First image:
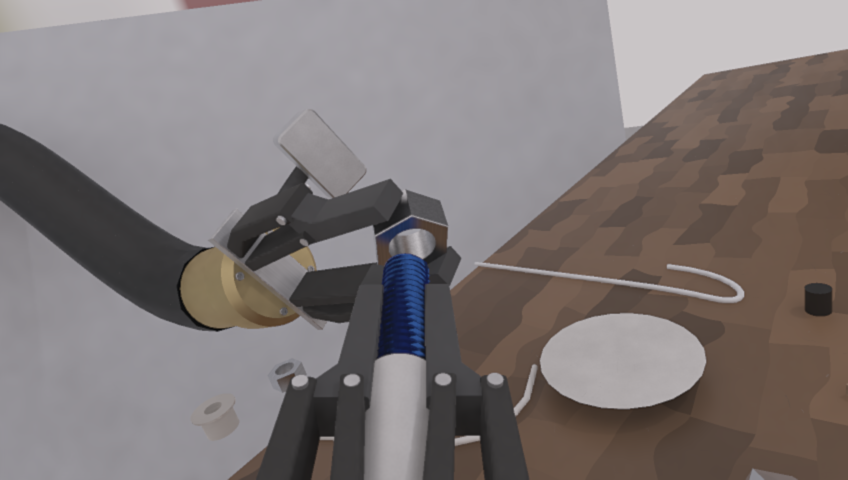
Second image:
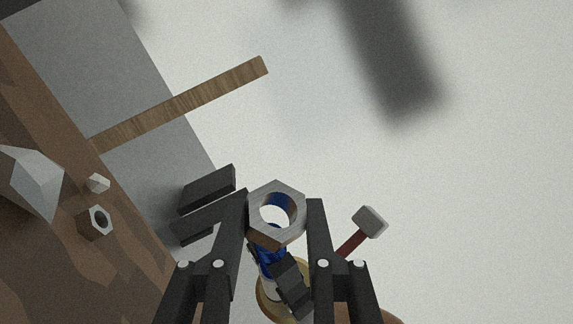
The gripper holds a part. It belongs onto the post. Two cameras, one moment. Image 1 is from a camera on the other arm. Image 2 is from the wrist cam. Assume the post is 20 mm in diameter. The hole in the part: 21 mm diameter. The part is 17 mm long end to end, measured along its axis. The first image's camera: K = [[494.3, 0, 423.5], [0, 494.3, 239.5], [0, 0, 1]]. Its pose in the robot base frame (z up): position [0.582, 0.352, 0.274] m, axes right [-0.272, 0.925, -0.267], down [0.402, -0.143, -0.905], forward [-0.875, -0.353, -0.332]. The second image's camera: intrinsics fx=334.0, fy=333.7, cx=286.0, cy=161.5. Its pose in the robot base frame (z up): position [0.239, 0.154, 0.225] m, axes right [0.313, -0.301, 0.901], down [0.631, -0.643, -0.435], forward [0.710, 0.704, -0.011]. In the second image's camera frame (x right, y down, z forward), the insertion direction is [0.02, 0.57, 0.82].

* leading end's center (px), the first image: (412, 246)
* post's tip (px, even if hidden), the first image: (406, 270)
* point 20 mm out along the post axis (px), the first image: (407, 243)
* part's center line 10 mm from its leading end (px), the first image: (408, 230)
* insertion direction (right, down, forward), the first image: [0.00, 0.57, -0.82]
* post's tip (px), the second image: (269, 237)
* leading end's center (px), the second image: (271, 221)
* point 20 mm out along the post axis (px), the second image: (267, 223)
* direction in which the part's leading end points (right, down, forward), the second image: [-0.26, 0.53, 0.81]
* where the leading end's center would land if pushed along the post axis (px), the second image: (272, 230)
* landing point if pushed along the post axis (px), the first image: (411, 262)
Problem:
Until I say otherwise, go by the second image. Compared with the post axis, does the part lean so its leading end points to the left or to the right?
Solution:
left
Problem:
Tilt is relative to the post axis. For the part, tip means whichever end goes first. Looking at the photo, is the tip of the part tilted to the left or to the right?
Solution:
To the left.
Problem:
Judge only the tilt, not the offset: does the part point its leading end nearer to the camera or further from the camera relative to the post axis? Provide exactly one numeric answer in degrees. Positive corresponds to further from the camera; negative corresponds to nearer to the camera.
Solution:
+4.2
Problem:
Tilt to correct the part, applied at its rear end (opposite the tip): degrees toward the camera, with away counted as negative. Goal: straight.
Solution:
-4.2°
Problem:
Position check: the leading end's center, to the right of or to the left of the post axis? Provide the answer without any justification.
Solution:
right
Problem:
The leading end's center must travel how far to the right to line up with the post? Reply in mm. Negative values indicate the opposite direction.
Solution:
-3
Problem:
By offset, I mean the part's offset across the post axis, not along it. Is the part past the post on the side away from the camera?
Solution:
Yes
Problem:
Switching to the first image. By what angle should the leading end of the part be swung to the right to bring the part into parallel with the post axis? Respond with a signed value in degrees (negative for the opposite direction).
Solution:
-11.3
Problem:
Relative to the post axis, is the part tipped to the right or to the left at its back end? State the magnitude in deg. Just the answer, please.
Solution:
left, 11.3°
